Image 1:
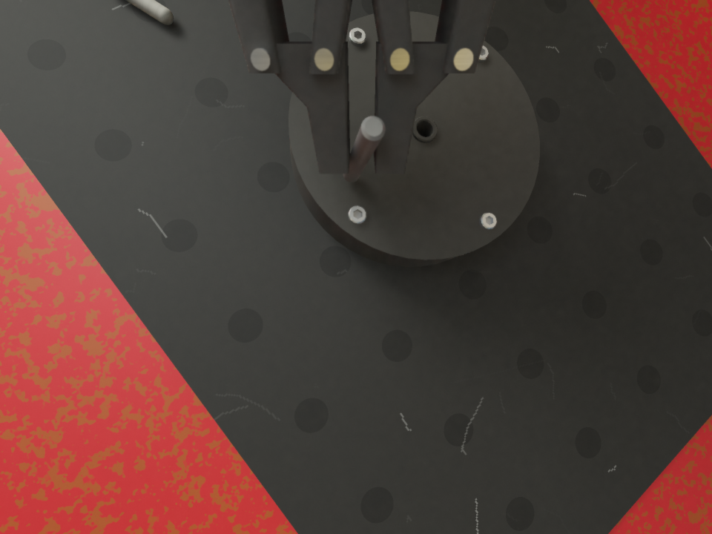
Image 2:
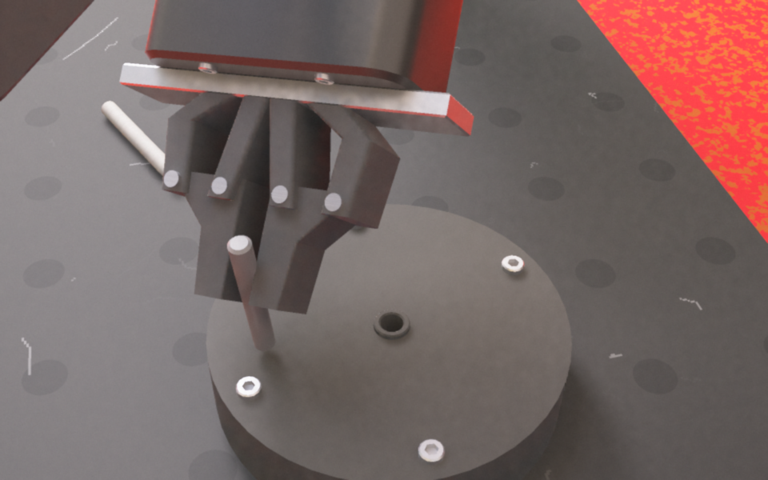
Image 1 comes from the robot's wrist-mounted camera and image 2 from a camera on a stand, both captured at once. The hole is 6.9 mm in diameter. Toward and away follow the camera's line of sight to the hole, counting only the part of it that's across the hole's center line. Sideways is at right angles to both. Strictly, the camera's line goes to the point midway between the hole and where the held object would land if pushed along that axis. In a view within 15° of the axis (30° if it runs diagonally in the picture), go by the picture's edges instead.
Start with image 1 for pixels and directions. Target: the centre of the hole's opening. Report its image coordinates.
(425, 128)

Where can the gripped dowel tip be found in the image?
(350, 174)

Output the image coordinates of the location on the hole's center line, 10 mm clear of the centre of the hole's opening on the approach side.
(434, 114)

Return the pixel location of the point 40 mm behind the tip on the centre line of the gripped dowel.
(369, 135)

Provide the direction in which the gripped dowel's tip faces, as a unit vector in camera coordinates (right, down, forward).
[-0.16, -0.01, 0.99]

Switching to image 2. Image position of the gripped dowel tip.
(265, 343)

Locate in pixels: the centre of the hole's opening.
(391, 322)

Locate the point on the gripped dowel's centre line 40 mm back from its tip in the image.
(242, 256)

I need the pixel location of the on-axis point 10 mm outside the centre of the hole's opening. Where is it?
(392, 298)

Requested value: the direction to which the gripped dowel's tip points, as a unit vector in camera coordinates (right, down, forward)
[0.05, 0.63, 0.77]

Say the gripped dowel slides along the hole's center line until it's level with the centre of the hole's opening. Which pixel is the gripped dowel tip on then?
(265, 344)

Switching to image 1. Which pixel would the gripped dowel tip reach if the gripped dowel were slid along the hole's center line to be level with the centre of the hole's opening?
(350, 175)

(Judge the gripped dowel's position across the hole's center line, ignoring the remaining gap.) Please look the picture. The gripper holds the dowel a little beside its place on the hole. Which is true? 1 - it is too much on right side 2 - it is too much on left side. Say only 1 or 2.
2

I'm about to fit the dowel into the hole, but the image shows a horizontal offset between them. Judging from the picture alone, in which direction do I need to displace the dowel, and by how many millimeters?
Right, 16.9 mm.

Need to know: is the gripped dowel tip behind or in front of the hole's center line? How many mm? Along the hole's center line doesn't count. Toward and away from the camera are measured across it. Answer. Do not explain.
in front, 33.2 mm

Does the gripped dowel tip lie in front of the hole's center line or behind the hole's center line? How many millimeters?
in front, 33.2 mm

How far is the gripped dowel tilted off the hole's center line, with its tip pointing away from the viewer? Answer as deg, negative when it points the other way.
7

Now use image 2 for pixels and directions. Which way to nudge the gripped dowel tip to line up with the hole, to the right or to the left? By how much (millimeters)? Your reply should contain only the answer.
right, 36.7 mm

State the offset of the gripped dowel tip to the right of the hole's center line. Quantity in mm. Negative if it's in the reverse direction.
-36.7
